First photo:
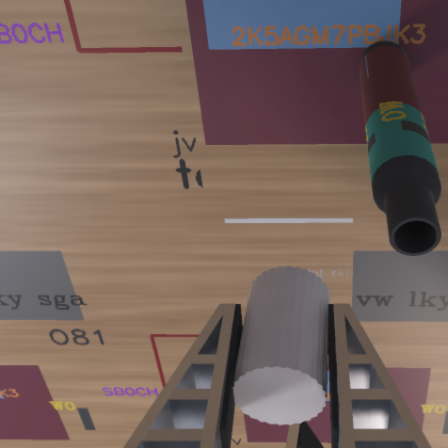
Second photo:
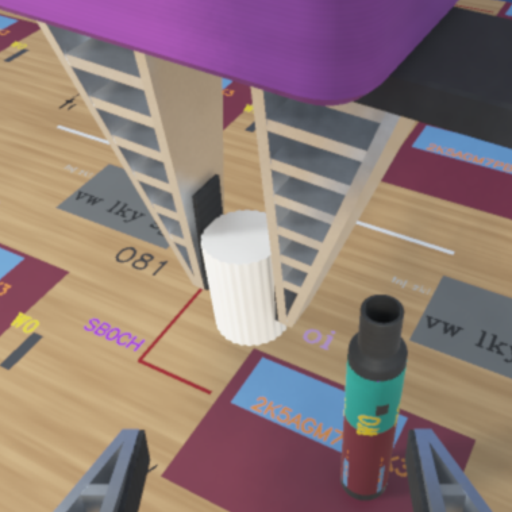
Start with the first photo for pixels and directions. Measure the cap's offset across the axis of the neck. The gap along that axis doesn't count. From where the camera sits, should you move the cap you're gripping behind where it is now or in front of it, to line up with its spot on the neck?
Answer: In front

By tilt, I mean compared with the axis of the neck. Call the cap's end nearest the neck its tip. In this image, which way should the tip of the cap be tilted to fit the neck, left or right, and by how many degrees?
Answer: Left, 1.6 degrees

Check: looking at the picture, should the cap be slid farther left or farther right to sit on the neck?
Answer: Farther right
